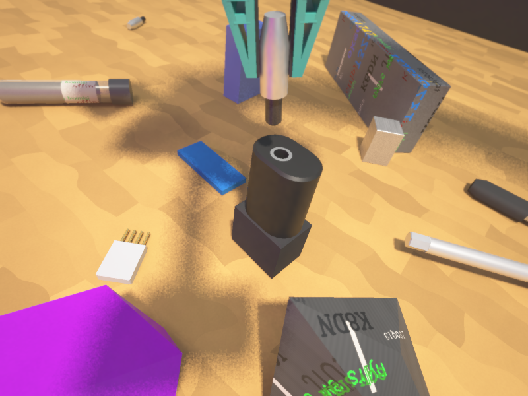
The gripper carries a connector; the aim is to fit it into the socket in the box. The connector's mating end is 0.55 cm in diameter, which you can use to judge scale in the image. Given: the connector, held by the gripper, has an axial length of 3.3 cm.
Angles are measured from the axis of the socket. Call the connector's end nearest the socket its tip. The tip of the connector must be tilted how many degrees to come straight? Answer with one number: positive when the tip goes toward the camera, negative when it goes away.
+3°
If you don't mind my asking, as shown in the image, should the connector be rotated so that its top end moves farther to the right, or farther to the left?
Its top end should move 8° farther to the right.
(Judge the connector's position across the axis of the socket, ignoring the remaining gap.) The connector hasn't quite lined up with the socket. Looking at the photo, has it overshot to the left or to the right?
It has overshot to the left.
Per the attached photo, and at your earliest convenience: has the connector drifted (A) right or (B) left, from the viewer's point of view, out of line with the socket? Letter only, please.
B
